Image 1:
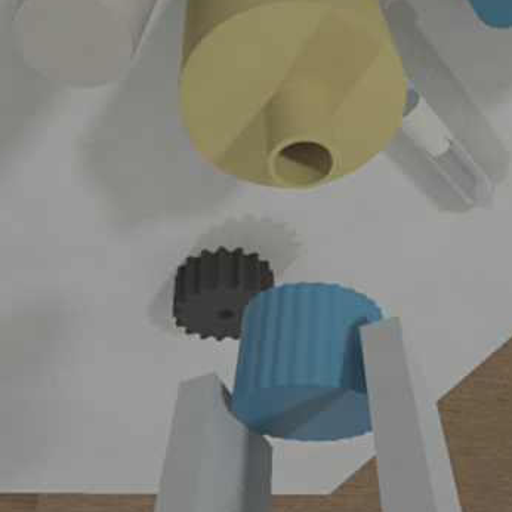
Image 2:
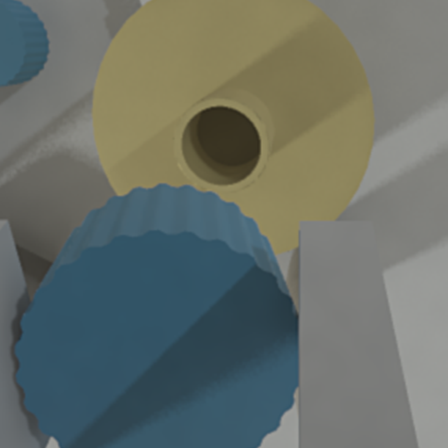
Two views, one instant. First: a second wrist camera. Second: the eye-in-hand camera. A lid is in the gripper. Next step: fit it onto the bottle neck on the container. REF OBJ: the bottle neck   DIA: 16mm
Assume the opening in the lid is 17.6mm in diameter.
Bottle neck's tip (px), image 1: [303, 164]
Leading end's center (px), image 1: [313, 319]
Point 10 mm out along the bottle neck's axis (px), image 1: [307, 196]
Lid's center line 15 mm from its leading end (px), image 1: [308, 413]
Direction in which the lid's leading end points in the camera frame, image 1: [0.01, -0.76, 0.65]
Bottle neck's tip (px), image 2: [221, 146]
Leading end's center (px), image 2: [171, 290]
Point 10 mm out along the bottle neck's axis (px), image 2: [213, 158]
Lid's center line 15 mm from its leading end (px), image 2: [166, 363]
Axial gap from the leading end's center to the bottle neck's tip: 43.9 mm
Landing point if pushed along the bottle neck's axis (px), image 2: [222, 189]
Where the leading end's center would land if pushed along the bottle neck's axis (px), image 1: [291, 141]
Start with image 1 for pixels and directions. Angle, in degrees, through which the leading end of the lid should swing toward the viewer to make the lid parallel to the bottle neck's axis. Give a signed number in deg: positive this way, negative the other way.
-3
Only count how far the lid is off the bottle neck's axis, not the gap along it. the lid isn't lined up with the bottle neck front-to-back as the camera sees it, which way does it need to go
back, away from the camera
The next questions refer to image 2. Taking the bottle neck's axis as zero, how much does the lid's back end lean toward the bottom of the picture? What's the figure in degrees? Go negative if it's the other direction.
0
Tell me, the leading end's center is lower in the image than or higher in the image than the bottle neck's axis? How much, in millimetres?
Lower, 7.1 mm
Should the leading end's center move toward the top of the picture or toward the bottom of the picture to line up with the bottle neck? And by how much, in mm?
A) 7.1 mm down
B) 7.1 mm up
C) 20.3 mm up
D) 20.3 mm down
B
